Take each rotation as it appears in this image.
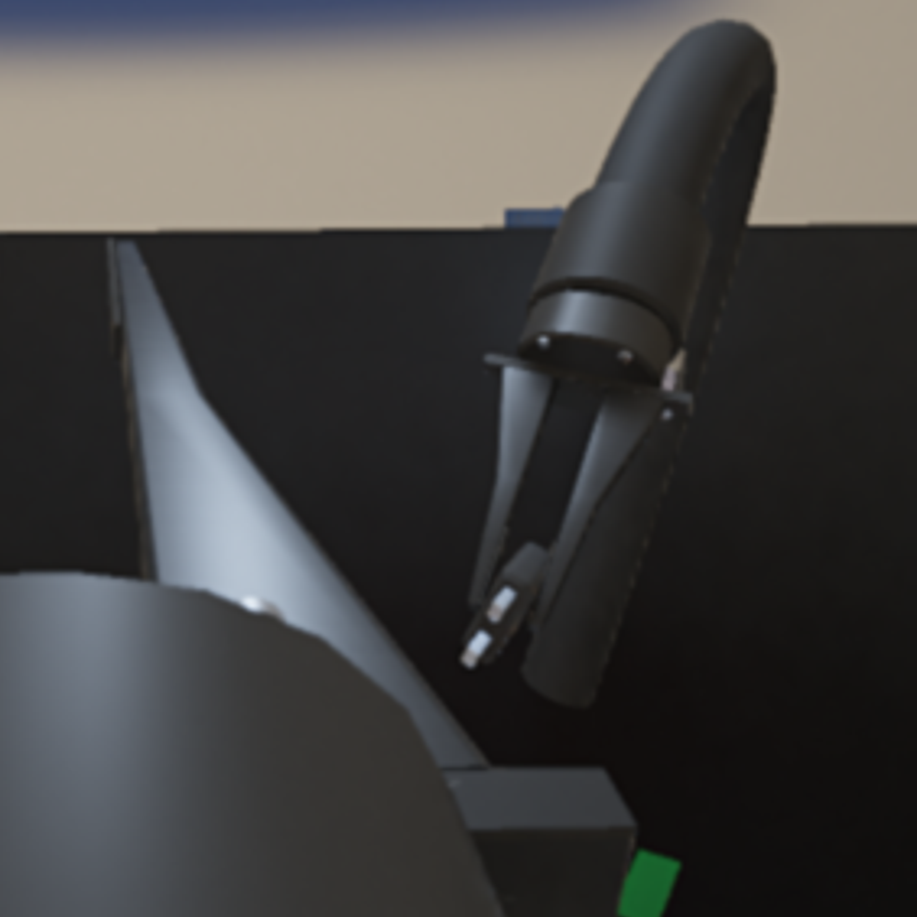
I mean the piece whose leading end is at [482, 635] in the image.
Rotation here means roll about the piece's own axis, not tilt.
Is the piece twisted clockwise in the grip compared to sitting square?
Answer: yes
